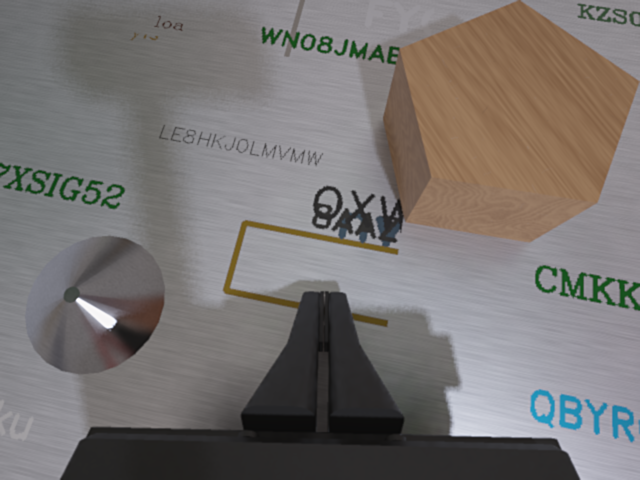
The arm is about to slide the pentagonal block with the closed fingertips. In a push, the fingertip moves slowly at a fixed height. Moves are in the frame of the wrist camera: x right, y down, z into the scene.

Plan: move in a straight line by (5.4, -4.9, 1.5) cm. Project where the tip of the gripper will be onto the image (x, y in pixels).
(453, 173)

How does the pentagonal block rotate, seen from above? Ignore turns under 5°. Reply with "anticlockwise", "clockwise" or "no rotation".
no rotation

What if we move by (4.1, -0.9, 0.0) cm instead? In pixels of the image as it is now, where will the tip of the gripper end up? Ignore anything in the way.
(433, 271)

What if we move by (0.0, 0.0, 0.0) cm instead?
(324, 295)

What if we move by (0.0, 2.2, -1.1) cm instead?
(324, 362)

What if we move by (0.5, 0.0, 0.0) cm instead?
(336, 295)

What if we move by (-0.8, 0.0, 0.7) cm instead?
(303, 293)
